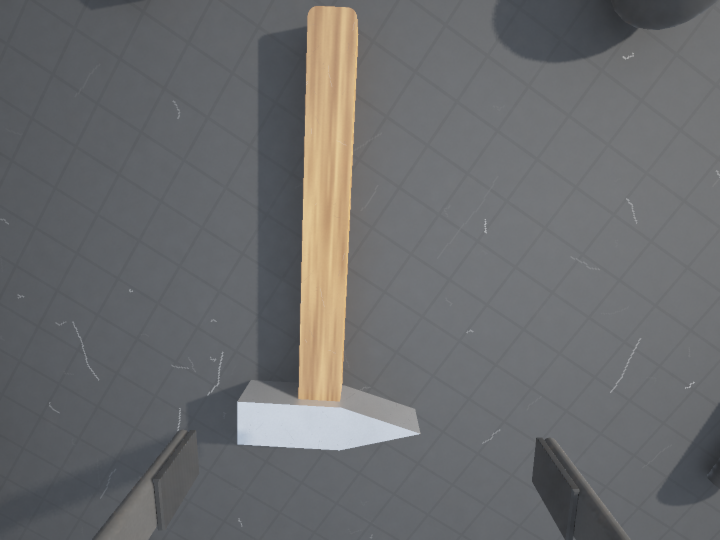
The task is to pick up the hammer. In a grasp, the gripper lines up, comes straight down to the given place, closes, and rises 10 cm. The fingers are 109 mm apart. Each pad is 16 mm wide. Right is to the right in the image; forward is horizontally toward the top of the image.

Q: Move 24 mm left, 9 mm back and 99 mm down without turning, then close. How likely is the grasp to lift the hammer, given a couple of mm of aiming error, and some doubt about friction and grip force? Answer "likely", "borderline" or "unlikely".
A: likely

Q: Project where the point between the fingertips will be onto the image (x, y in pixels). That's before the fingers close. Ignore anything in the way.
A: [323, 357]

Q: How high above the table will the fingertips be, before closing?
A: 5 mm
